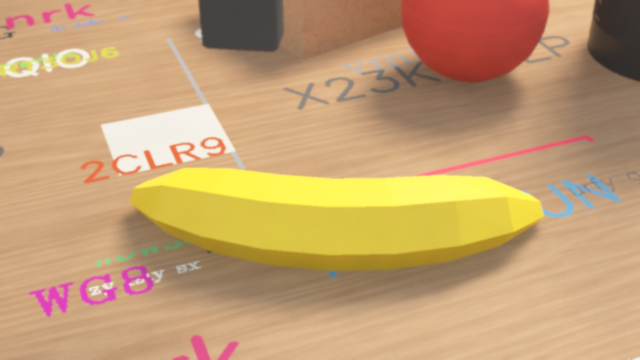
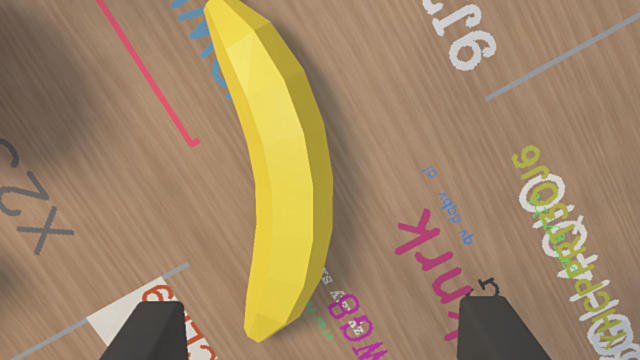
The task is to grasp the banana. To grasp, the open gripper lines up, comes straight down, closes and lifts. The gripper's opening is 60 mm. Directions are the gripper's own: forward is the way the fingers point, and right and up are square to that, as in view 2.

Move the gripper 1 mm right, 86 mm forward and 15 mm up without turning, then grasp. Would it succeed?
Yes.

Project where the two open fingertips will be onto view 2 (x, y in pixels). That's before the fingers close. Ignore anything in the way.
(240, 175) and (402, 173)

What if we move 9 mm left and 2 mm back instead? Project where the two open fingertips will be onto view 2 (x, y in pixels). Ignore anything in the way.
(146, 337) and (420, 333)

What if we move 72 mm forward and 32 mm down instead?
(240, 309) and (403, 307)
